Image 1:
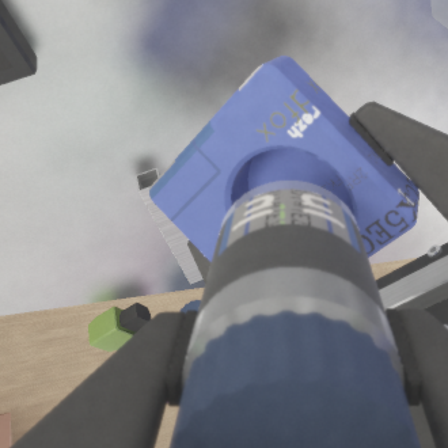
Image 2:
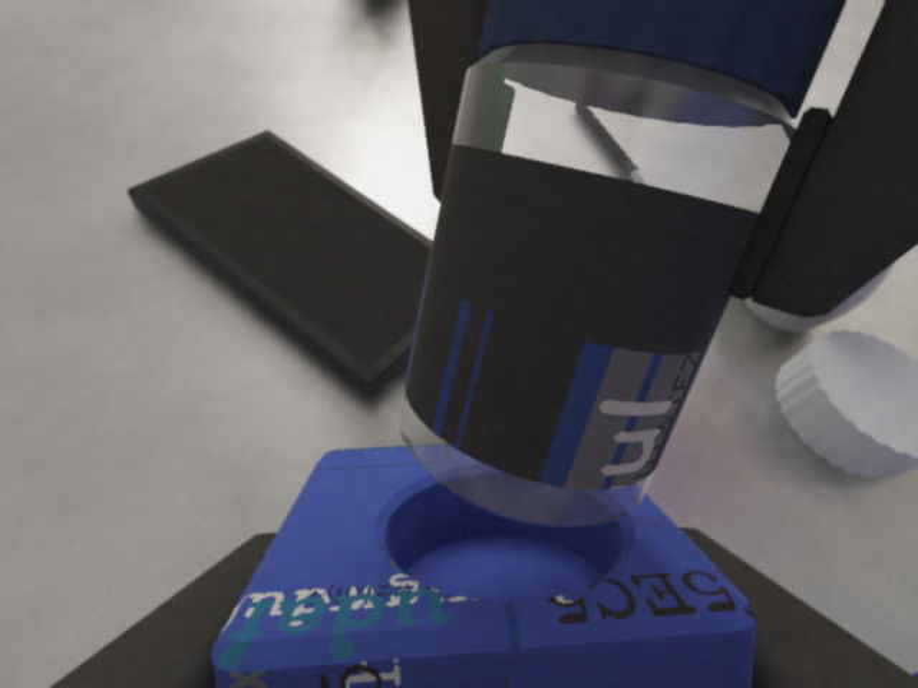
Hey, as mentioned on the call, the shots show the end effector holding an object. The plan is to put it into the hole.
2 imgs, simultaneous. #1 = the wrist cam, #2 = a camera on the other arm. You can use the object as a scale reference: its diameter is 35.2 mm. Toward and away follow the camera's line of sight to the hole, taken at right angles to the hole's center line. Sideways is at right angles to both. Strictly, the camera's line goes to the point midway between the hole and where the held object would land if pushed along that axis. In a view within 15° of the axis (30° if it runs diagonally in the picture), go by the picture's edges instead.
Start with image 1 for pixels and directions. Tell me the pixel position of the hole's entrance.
[288, 211]
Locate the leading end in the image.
[289, 241]
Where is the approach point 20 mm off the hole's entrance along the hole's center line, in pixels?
[262, 249]
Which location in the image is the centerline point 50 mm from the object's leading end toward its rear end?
[293, 419]
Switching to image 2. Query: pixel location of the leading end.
[517, 447]
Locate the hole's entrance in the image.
[501, 514]
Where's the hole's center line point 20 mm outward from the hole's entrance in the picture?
[498, 390]
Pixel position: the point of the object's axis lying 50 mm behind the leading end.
[636, 59]
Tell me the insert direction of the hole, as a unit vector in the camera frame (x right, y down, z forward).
[0.04, 0.99, 0.17]
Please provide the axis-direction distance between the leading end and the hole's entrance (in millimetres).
12.5 mm
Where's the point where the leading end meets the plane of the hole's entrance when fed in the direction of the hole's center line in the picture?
[518, 527]
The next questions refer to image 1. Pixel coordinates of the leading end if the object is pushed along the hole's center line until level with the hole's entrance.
[302, 218]
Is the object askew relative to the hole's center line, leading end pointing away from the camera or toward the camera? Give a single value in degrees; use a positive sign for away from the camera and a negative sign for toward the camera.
+10
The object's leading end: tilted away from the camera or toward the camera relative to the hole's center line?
away
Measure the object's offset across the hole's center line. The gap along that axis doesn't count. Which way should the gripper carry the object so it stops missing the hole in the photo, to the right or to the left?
It should carry it to the left.
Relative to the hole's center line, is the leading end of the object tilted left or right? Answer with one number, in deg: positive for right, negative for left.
-15
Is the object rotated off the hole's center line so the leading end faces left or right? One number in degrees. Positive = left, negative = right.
+15
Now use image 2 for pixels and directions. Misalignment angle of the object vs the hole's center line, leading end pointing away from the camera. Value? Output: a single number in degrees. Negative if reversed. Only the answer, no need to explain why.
+10
